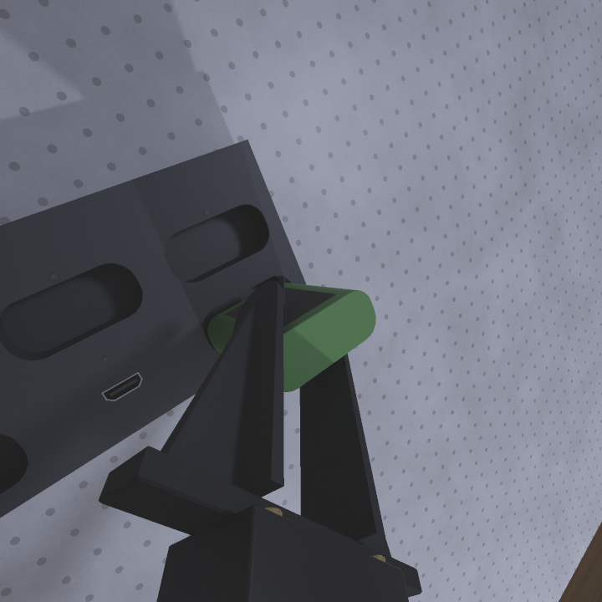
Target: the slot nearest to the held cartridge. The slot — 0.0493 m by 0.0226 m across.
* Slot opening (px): [253, 313]
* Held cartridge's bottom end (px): [254, 316]
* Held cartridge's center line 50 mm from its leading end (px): [311, 335]
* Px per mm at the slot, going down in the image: 2.1
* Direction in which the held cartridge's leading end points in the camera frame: [-0.51, -0.09, 0.86]
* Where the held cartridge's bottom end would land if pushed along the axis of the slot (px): [250, 315]
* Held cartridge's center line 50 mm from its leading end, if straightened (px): [311, 334]

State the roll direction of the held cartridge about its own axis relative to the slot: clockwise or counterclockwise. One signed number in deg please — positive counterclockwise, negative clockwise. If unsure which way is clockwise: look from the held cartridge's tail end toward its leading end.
0

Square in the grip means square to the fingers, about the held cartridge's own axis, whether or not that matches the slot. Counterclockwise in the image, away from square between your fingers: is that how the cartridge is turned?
No

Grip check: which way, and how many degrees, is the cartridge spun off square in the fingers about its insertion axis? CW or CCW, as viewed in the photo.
CW 27°

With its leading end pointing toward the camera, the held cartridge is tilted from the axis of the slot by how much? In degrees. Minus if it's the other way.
0

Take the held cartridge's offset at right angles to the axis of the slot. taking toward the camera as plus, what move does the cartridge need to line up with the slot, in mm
-1 mm

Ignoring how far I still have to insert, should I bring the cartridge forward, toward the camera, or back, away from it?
I should bring it back.
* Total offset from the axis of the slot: 2 mm
